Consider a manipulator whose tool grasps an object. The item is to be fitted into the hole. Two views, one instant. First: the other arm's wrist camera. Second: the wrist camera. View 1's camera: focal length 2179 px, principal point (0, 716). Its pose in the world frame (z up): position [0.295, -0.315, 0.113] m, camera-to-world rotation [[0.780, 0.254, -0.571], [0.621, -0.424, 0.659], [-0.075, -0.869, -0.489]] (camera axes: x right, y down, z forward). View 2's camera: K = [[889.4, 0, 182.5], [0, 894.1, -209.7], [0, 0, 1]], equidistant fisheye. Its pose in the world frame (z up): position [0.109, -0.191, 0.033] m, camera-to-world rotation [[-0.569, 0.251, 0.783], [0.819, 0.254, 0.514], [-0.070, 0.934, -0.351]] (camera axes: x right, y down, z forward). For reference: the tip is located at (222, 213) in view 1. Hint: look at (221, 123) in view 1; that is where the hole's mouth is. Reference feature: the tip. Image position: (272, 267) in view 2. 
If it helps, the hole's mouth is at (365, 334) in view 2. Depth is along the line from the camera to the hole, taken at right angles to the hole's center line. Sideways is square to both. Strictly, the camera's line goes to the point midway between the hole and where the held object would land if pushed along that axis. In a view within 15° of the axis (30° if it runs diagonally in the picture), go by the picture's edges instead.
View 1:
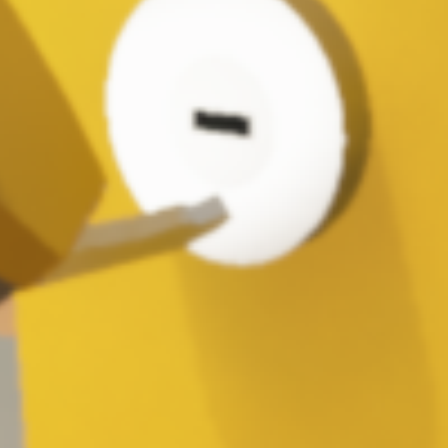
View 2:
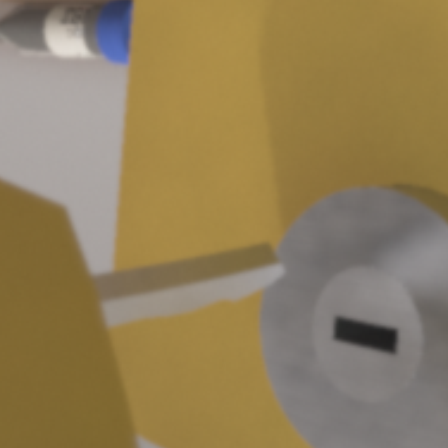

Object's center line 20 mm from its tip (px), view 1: (86, 248)
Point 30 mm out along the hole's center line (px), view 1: (32, 198)
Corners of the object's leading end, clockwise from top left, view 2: (259, 263), (274, 251), (285, 272), (271, 284)
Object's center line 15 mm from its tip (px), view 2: (147, 295)
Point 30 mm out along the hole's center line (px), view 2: (96, 379)
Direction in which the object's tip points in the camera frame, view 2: [0.75, 0.19, 0.63]
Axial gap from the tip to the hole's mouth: 7.6 mm
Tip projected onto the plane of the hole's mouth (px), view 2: (328, 261)
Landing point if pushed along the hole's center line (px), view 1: (266, 194)
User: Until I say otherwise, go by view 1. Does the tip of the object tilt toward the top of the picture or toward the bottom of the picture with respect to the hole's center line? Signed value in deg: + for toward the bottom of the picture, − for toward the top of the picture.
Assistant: 6
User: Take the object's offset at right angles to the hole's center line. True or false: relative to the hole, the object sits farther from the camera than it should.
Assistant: False
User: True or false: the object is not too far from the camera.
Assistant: True
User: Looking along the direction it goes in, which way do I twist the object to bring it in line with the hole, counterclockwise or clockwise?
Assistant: Twist it 39° clockwise.
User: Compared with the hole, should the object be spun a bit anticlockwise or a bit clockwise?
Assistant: clockwise
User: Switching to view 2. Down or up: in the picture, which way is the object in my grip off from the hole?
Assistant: up
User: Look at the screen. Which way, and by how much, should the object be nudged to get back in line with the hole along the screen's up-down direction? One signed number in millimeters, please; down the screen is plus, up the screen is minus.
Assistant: +8.0 mm
